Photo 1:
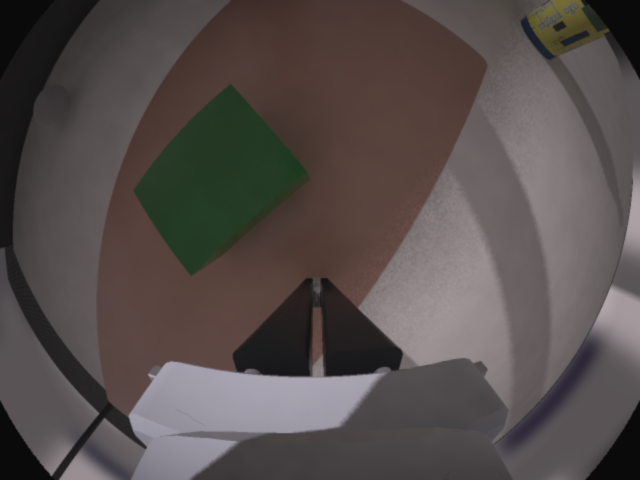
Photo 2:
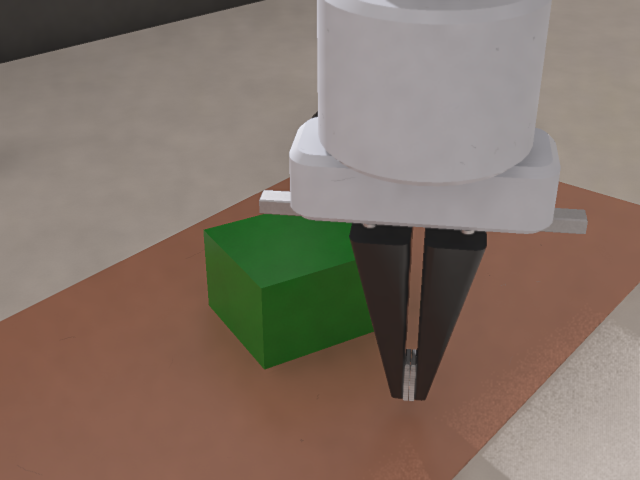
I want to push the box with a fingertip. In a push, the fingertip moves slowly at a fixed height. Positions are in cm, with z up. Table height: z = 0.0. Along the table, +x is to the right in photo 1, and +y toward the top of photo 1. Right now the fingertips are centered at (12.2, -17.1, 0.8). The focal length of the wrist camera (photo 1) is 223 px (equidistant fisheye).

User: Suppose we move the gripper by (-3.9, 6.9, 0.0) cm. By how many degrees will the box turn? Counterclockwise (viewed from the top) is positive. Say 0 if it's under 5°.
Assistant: 22
